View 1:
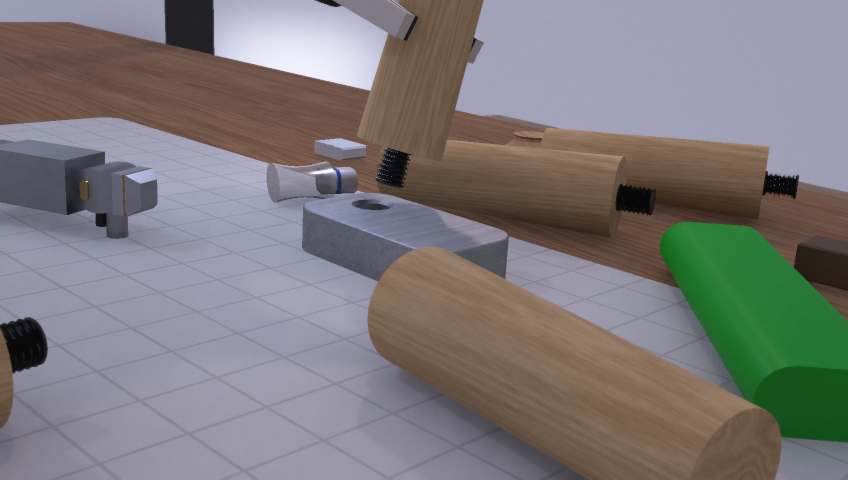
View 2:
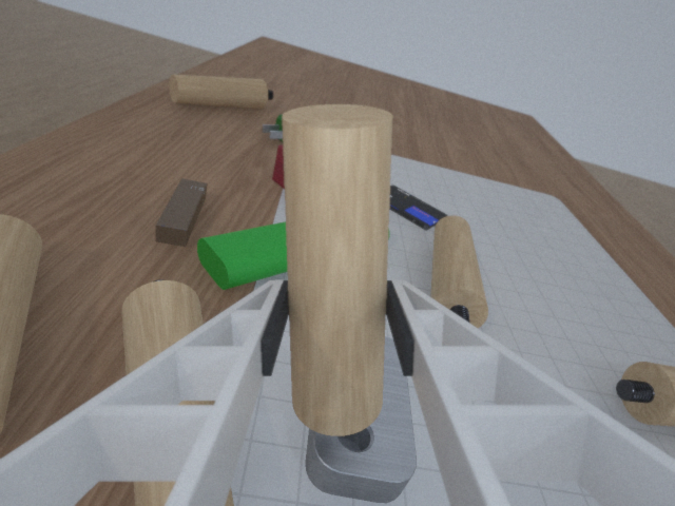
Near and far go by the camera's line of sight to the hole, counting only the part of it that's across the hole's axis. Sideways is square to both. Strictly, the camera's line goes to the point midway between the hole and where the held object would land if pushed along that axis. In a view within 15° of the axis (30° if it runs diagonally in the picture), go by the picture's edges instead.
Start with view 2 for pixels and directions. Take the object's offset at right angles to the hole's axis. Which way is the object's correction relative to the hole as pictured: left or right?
Right

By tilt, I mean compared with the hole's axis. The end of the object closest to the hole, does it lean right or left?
It leans right.

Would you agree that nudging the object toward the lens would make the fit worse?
Yes

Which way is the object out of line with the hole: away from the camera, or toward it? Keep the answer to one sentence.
It is out of line toward the camera.
